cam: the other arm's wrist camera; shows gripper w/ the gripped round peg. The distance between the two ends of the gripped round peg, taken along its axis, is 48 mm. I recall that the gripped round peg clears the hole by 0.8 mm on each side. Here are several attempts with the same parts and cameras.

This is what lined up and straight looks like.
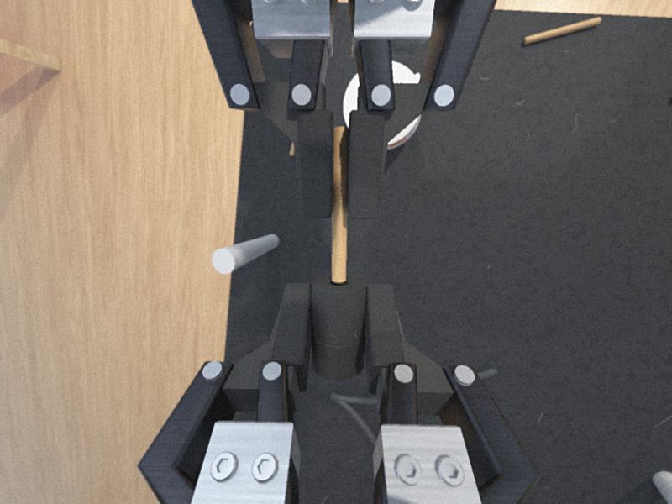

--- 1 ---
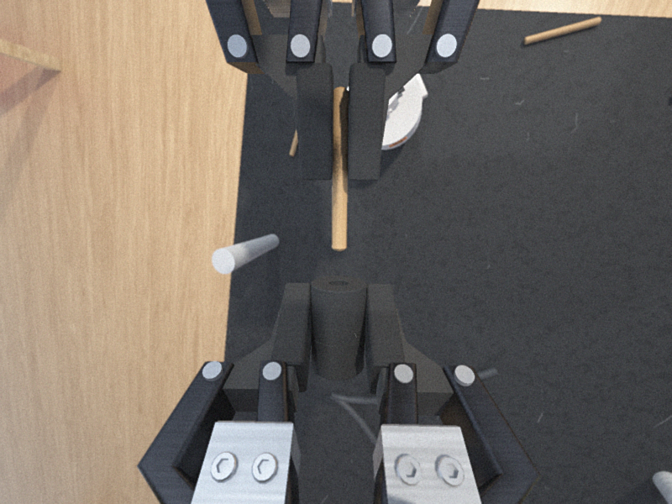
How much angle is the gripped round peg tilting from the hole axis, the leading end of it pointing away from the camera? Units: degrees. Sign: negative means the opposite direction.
0
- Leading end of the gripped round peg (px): (339, 249)

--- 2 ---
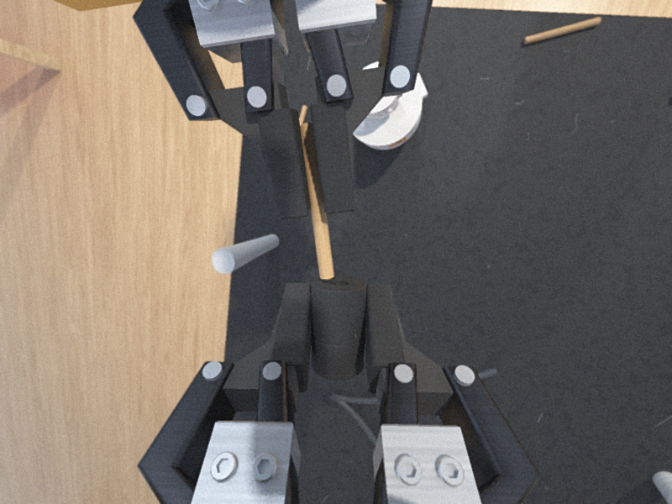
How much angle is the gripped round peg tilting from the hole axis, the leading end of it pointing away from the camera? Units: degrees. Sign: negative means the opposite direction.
1
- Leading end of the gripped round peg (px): (327, 278)

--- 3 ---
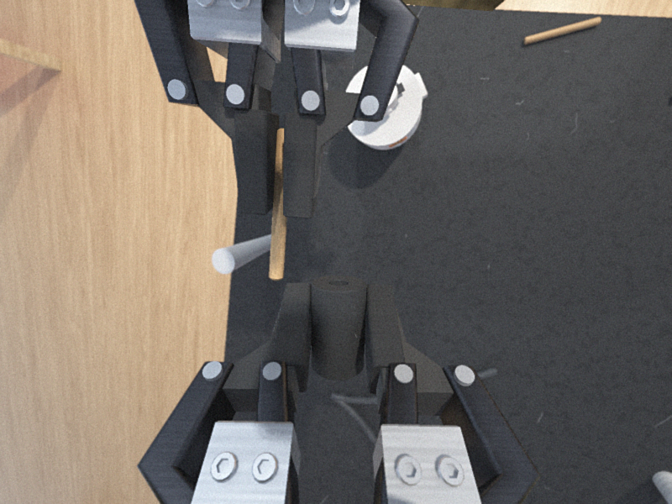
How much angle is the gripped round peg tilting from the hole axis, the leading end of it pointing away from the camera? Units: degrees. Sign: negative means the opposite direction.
-1
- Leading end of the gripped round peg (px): (276, 278)

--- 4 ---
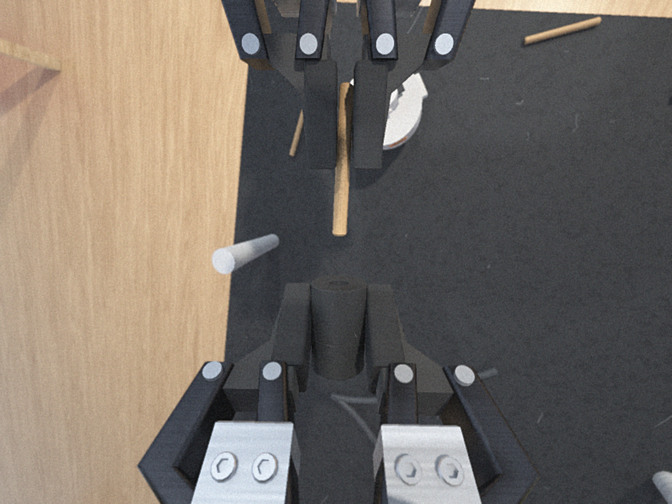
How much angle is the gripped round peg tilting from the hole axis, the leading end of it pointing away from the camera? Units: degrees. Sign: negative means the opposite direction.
0
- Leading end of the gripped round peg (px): (339, 235)

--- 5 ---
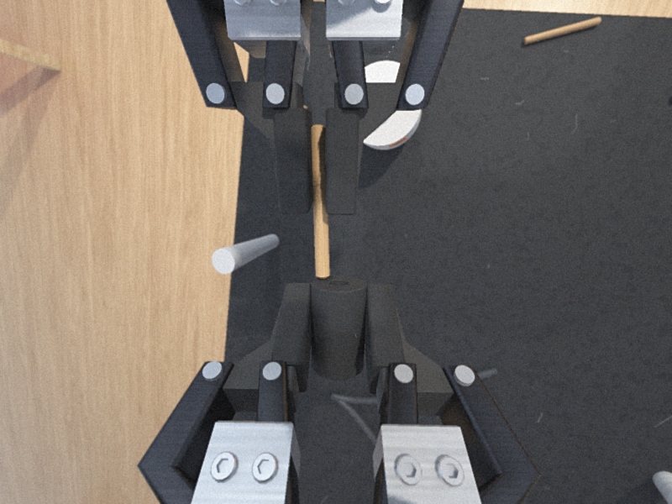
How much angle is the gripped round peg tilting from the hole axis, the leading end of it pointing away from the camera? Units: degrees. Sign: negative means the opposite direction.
0
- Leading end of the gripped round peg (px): (322, 277)

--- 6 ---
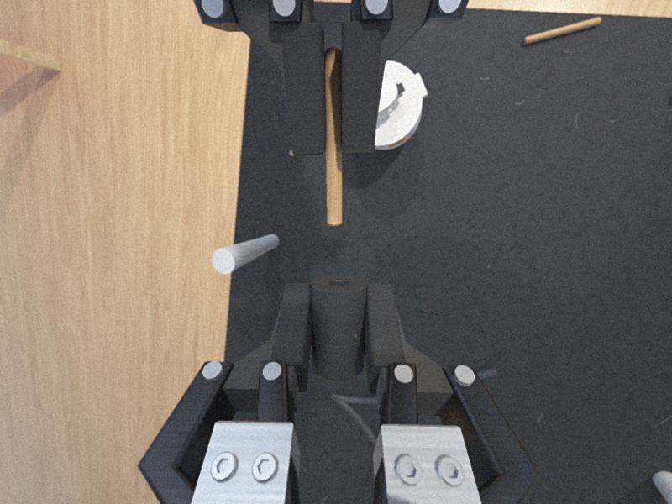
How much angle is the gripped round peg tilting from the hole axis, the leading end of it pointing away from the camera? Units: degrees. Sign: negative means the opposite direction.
9
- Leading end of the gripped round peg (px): (334, 224)

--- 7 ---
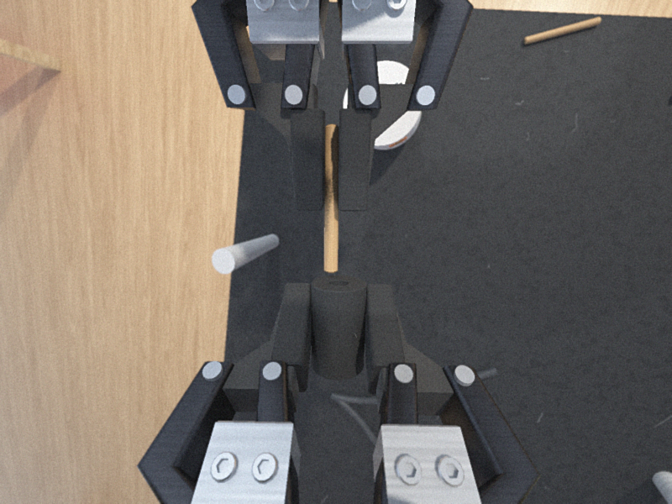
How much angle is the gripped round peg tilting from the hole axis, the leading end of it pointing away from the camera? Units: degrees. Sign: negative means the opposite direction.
0
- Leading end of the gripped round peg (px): (330, 271)
